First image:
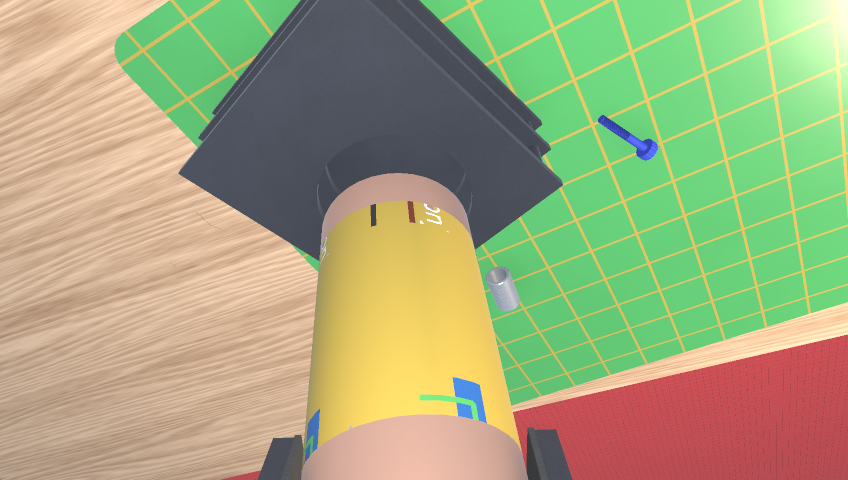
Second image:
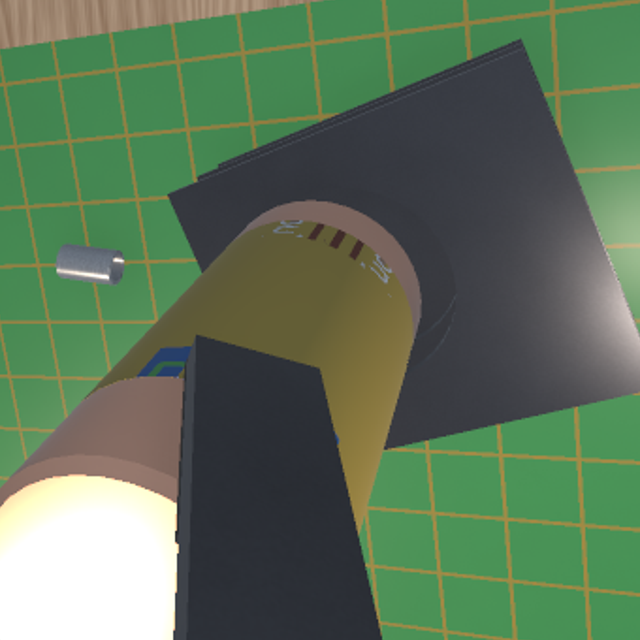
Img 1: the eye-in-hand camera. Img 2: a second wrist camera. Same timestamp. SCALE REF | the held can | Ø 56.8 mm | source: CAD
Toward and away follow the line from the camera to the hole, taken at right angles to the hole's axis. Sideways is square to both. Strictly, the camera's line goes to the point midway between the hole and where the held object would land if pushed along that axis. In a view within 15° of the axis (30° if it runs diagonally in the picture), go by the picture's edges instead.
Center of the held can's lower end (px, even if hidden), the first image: (395, 231)
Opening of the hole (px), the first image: (394, 202)
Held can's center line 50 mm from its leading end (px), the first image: (403, 329)
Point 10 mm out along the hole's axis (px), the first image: (394, 218)
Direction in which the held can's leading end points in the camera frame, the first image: [-0.08, -0.65, 0.76]
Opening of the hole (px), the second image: (347, 289)
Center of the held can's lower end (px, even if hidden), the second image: (320, 292)
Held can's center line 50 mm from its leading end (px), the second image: (270, 380)
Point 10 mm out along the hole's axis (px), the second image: (341, 300)
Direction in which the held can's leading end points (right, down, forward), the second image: [0.36, -0.29, 0.89]
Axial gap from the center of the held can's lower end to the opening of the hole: 10.3 mm
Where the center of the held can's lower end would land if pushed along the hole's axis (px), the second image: (327, 280)
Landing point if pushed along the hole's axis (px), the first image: (396, 214)

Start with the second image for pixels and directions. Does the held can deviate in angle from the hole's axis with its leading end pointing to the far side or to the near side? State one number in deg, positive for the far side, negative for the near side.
-4

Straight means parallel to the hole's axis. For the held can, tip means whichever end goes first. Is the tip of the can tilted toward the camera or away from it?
toward
